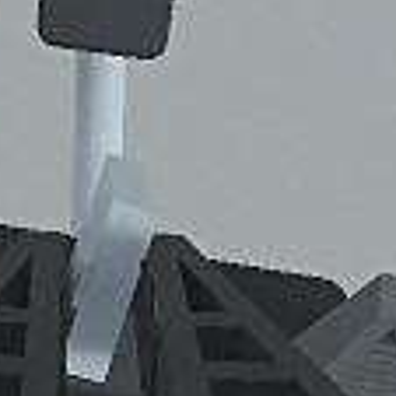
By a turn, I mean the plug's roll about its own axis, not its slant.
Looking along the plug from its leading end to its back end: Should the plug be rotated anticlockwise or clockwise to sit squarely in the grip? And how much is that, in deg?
15° clockwise
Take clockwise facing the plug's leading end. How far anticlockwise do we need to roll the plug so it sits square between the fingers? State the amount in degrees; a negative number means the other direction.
-15
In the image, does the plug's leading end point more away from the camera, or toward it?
away
